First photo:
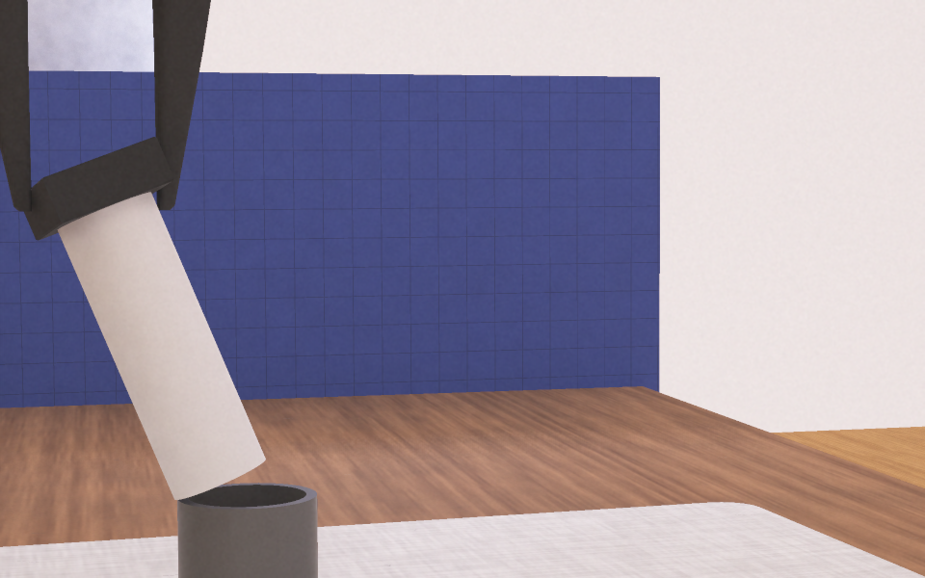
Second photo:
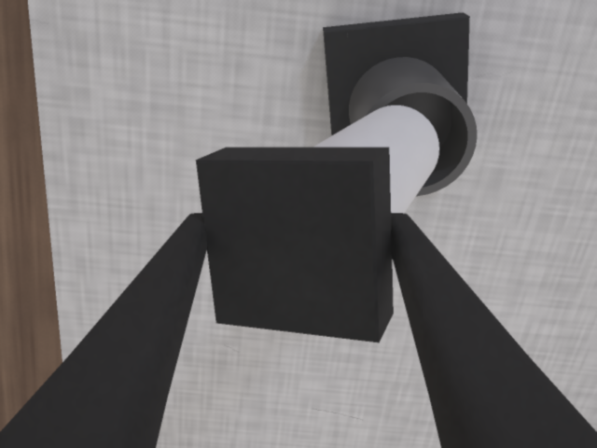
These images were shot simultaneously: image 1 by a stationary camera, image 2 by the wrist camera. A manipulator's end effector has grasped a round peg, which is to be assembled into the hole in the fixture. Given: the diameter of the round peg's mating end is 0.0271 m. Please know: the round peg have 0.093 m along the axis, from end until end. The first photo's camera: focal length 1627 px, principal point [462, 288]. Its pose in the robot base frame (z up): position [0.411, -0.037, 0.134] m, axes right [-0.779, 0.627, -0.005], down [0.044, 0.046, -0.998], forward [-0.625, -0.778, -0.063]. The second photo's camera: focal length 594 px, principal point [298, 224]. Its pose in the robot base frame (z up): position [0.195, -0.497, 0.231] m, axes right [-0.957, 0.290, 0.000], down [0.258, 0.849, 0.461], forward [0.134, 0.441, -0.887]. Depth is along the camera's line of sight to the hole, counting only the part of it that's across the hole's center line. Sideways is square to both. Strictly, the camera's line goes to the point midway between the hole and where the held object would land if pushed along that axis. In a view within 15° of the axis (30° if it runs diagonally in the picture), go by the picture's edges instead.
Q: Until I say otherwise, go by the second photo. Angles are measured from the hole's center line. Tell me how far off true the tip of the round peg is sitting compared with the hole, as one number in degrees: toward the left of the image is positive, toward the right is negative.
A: -15°
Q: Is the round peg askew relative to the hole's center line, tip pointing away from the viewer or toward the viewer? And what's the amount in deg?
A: away, 17°
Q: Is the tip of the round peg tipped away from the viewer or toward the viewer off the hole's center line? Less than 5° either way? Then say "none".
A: away
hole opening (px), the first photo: [247, 495]
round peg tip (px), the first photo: [220, 478]
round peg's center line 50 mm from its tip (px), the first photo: [148, 312]
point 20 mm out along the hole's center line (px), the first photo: [246, 424]
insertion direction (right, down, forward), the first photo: [0.01, 1.00, 0.06]
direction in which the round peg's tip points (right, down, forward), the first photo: [0.38, 0.92, 0.07]
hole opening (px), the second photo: [417, 142]
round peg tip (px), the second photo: [395, 148]
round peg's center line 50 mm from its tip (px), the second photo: [351, 189]
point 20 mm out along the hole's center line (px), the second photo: [429, 165]
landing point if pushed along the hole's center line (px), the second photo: [393, 143]
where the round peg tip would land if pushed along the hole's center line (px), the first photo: [220, 497]
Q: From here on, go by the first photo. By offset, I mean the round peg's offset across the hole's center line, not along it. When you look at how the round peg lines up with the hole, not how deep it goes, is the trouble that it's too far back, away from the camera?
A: No
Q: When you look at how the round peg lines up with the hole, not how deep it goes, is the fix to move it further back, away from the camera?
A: Yes
